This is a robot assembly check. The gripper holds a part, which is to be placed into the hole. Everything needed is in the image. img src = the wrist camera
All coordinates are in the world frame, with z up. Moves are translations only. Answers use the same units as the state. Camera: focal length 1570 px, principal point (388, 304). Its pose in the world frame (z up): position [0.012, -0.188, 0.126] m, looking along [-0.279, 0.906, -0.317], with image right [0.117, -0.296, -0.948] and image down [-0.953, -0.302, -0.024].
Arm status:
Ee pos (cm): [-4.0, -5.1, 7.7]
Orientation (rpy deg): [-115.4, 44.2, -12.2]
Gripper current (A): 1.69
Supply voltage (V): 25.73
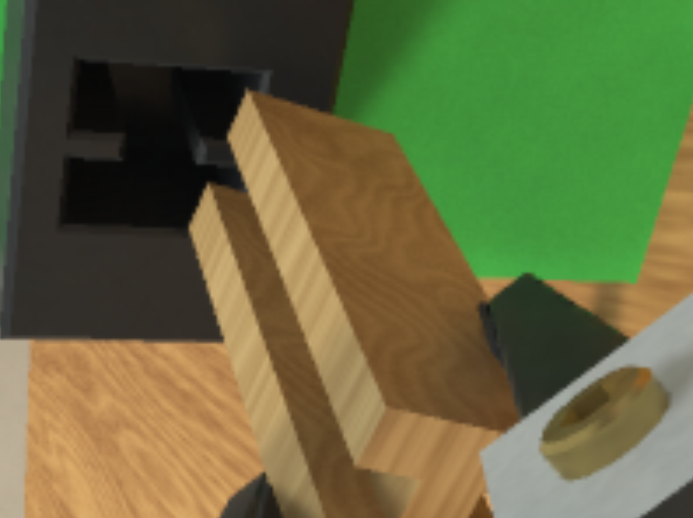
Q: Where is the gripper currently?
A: [-4.0, -5.1, 7.7]
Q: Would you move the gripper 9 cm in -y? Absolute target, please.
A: [-4.0, -14.1, 7.7]
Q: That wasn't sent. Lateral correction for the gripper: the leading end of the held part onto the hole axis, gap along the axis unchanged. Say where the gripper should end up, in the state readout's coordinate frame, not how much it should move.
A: [-4.0, -5.1, 9.1]
